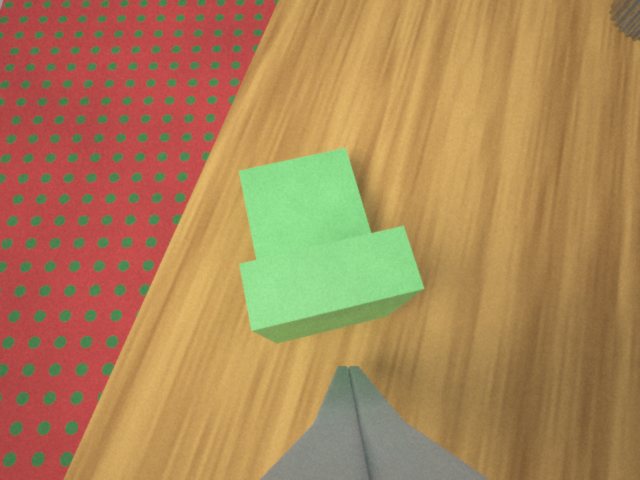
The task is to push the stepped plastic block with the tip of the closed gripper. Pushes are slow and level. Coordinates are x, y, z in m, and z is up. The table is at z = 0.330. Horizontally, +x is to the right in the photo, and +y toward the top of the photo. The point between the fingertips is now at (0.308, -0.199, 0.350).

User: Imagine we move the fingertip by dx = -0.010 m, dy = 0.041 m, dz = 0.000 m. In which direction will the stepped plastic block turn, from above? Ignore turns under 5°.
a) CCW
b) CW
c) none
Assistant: c
